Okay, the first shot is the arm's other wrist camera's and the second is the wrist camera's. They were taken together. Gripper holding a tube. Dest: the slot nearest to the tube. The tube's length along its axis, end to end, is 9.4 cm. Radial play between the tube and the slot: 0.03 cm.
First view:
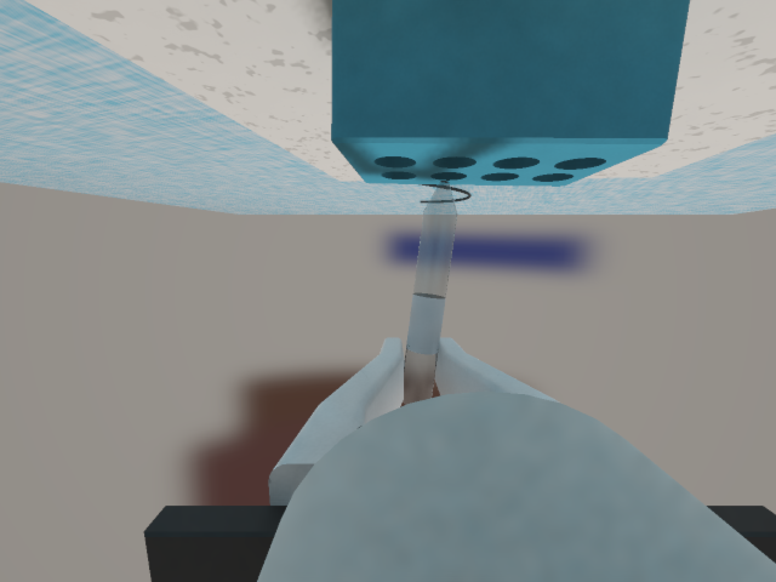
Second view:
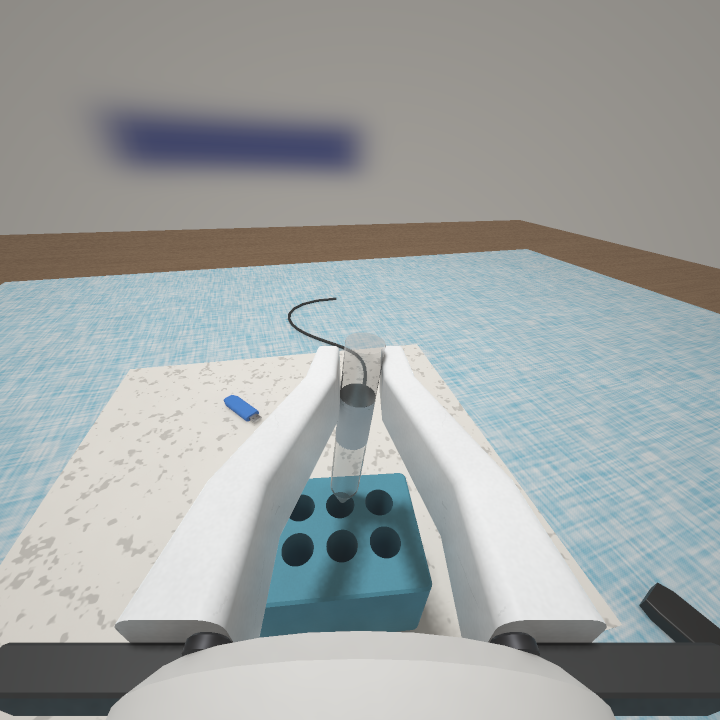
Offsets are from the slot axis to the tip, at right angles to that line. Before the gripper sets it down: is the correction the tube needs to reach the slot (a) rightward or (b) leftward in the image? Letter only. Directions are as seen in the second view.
b
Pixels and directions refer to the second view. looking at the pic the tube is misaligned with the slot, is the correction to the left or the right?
to the left
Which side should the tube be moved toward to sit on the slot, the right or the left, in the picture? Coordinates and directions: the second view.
left
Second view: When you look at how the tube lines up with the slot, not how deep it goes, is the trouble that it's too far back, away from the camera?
Yes
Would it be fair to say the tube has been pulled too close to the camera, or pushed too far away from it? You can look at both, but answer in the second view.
pushed
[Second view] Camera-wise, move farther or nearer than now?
Nearer
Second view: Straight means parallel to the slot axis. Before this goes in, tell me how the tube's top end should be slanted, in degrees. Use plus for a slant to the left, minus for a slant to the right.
+5°
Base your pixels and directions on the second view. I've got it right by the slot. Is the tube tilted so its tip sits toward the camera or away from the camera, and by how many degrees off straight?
Tip away from the camera, 2°
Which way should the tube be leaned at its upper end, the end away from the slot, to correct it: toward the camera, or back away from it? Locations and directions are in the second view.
Back away from it
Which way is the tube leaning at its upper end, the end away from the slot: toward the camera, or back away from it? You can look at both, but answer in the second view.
Toward the camera
